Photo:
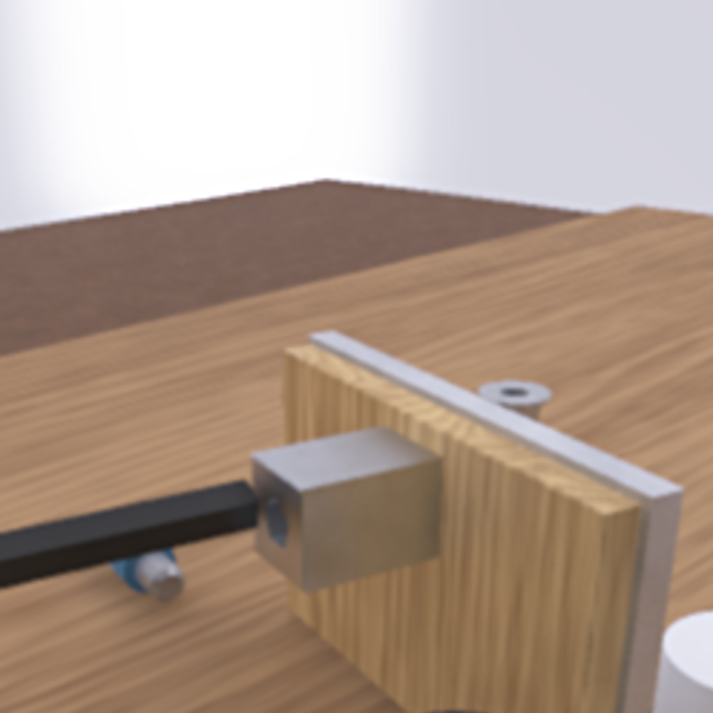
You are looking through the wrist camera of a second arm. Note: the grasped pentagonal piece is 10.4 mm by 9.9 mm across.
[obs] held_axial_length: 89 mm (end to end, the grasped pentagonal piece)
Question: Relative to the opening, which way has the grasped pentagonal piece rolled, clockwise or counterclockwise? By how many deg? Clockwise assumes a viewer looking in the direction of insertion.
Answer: Counterclockwise, 10 degrees

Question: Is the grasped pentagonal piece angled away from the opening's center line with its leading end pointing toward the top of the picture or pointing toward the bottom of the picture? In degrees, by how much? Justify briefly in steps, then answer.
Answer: Leading end at [251, 503]
30 mm back along its center line: [111, 535]
If it were straight, that would be at [111, 535]
The difference has a component of 0.0 px toward the bottom of the picture
At about 5.24 px/mm, that's 0.0 / 5.24 = 0.0 mm
Its rear end leans asin(0.0 / 30) = 0° that way
Answer: 0 degrees

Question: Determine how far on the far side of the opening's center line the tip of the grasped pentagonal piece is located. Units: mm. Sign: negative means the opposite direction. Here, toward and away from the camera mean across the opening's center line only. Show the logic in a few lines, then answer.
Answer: Leading end at [251, 503], opening at [276, 523]
Gap along the axis ≈ 1.1 mm
Pushed straight in, it lands at [256, 502]
Its miss has a component of 15.3 px to the far side
Scale that way ≈ 2.05 px/mm
Offset = 15.3 / 2.05 = 7.5 mm
Answer: +7.5

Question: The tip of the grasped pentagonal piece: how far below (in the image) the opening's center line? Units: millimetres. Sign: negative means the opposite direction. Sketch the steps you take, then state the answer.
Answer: Leading end at [251, 503], opening at [276, 523]
Gap along the axis ≈ 1.1 mm
Pushed straight in, it lands at [256, 502]
Its miss has a component of 24.5 px toward the top of the picture
Scale that way ≈ 5.02 px/mm
Offset = 24.5 / 5.02 = 4.9 mm
Answer: -4.9

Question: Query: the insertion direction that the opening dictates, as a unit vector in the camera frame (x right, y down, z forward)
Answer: [0.88, -0.23, 0.41]

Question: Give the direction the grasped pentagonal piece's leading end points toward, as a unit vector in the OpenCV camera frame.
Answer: [0.88, -0.23, 0.41]

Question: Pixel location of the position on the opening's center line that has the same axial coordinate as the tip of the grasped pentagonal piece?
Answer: [271, 524]

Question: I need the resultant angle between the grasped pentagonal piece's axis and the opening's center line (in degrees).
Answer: 0 degrees

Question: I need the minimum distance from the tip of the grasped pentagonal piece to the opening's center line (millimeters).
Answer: 8.9 mm
